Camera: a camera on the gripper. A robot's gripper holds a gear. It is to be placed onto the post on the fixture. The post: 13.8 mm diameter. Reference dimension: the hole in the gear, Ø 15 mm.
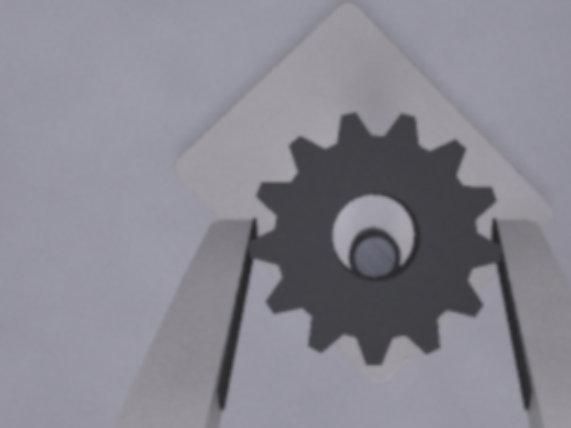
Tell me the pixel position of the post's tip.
x=374, y=257
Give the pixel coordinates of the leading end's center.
x=373, y=235
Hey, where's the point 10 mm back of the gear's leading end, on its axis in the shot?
x=375, y=236
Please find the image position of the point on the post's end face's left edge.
x=355, y=257
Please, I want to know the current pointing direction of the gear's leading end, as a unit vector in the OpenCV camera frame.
[-0.03, 0.08, 1.00]
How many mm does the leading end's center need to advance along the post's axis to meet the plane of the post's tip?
Can't tell exactly when looking along the axis: roughly 43 to 66 mm. A look from the side would settle it.
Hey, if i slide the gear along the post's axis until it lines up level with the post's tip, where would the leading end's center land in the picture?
x=370, y=226
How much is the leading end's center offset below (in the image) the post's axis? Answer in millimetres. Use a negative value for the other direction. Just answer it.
-7.9
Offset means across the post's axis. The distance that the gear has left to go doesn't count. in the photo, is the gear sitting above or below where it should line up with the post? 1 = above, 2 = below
1
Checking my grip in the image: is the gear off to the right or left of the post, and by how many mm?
Left, 1.3 mm
